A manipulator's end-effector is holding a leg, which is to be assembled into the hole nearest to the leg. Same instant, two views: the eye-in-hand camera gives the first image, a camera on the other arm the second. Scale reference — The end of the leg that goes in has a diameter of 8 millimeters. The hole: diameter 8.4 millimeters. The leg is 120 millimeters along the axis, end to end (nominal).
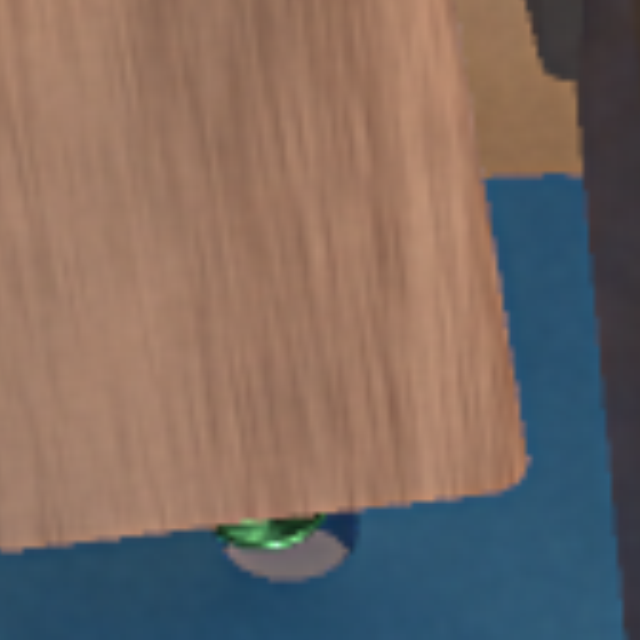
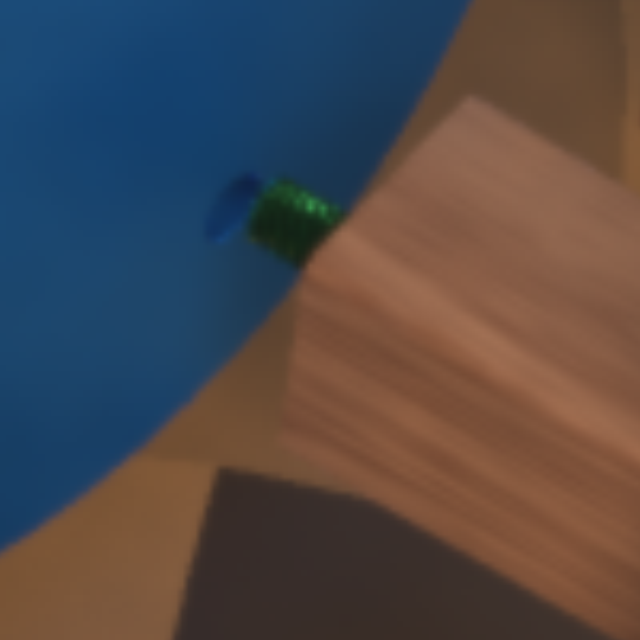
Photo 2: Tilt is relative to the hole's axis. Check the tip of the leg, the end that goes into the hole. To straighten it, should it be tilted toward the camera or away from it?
Away from it
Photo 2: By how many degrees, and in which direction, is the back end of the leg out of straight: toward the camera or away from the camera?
4°, away from the camera
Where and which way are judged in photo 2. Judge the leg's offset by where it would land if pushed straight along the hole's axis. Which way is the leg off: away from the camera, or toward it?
toward
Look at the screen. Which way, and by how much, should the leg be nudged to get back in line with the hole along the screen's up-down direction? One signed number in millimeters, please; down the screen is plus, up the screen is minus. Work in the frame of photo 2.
+2.1 mm
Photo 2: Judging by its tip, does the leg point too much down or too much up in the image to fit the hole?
down
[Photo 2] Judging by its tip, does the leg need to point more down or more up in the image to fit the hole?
up
